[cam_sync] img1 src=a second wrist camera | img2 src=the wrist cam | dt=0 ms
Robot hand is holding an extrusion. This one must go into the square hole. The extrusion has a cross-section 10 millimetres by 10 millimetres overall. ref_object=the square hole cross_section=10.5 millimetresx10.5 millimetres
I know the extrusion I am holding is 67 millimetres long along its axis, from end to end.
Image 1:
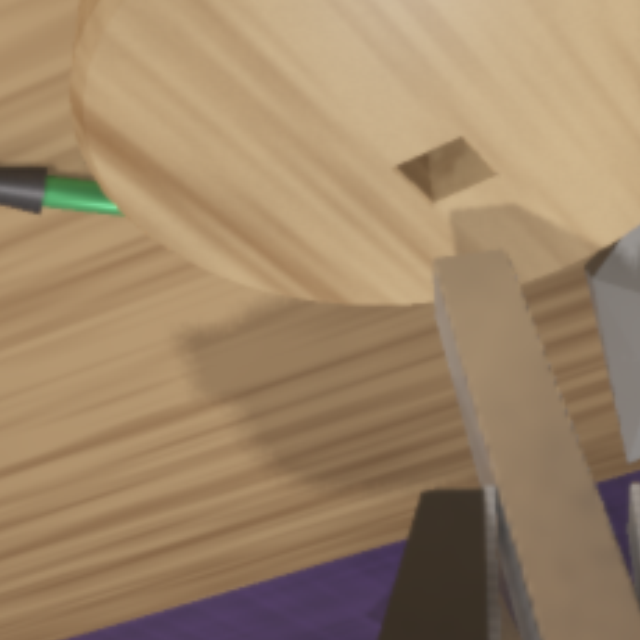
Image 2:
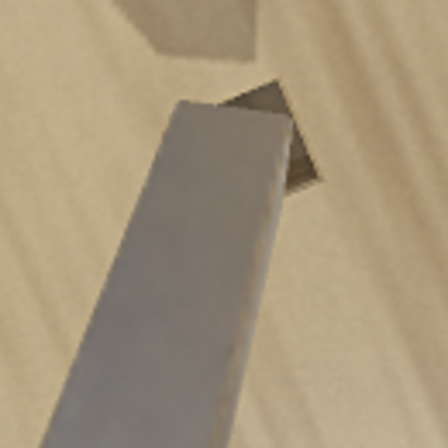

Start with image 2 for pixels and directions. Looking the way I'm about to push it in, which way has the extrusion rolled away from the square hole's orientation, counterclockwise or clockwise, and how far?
Clockwise, 30°.
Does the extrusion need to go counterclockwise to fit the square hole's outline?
Yes
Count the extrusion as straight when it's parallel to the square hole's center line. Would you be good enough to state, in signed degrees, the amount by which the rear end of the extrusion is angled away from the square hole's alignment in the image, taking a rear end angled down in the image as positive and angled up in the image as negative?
+21°
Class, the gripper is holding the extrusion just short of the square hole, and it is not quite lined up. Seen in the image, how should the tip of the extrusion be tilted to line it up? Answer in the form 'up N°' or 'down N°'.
down 21°
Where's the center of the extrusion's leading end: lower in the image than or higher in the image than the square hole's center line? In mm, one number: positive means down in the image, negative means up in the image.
-2
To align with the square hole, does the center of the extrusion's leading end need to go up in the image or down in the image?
down
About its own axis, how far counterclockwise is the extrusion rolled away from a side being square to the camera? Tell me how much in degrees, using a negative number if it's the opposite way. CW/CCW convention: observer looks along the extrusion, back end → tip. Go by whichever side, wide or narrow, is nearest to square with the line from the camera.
10
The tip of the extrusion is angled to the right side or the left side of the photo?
It is angled to the right side.
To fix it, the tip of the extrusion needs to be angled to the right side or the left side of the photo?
It needs to be angled to the left side.
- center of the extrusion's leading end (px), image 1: [471, 285]
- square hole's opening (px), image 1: [447, 173]
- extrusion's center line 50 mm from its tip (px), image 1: [561, 564]
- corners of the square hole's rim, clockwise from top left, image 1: [395, 168], [461, 138], [497, 177], [433, 205]
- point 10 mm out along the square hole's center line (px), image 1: [454, 230]
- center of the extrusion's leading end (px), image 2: [228, 158]
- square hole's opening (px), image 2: [248, 149]
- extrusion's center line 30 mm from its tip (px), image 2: [162, 377]
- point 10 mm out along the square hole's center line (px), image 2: [245, 164]
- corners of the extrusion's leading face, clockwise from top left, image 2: [175, 98], [293, 116], [280, 217], [167, 199]
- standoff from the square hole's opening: 18 mm
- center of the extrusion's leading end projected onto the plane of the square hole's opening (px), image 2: [236, 133]
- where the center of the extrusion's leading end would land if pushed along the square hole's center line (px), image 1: [456, 178]
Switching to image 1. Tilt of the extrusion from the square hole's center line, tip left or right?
left
